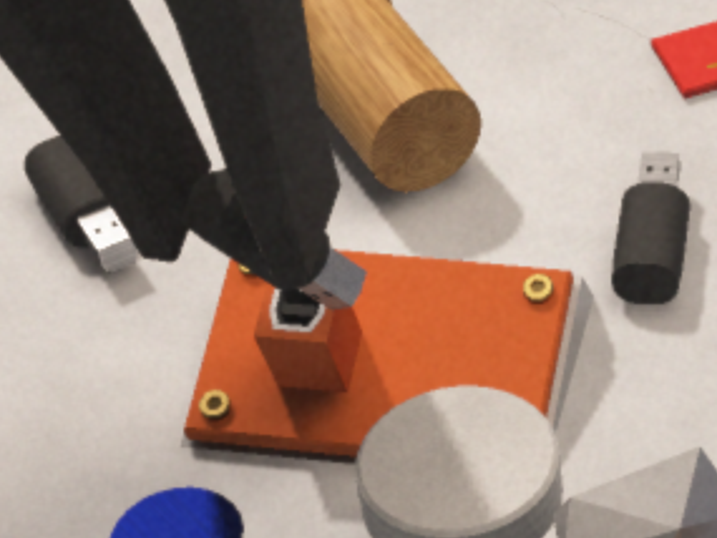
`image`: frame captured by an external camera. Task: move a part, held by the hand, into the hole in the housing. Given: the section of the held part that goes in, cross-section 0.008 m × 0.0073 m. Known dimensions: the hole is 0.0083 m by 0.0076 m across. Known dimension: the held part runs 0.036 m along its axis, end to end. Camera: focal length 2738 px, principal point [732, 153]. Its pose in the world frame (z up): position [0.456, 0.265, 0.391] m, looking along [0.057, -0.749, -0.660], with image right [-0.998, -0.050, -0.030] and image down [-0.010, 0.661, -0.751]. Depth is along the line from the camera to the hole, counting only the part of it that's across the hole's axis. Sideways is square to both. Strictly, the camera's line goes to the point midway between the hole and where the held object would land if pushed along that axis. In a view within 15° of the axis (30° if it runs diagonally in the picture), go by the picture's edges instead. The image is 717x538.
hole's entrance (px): [297, 307]
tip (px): [347, 291]
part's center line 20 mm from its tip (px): [272, 241]
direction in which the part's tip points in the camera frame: [0.60, 0.49, 0.64]
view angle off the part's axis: 55°
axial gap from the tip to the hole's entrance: 5.4 mm
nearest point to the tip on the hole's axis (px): [291, 294]
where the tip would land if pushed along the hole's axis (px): [353, 305]
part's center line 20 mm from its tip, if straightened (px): [326, 238]
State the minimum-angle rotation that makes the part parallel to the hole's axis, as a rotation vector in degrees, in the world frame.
[-4, -31, 10]
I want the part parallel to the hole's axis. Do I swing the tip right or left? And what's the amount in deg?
left, 27°
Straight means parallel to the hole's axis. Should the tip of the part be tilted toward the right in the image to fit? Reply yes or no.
no
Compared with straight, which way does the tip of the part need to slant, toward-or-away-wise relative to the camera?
Away from the camera
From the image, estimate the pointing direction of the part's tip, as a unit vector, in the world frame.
[-0.56, -0.18, -0.81]
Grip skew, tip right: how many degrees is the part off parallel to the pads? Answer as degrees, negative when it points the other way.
+33
